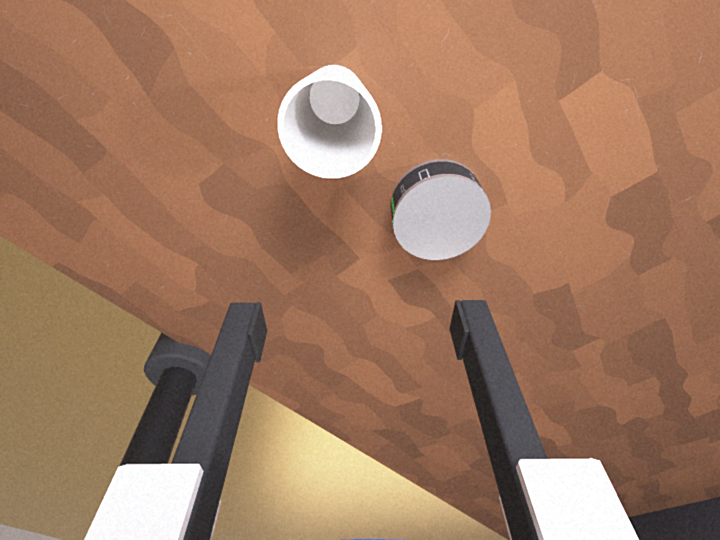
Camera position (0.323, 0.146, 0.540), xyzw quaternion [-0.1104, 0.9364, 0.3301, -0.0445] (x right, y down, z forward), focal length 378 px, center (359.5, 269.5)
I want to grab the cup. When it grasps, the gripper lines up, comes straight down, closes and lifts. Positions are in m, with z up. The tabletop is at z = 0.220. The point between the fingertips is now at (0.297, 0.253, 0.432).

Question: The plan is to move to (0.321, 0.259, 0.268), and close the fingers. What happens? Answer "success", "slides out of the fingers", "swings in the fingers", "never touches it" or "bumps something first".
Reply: slides out of the fingers
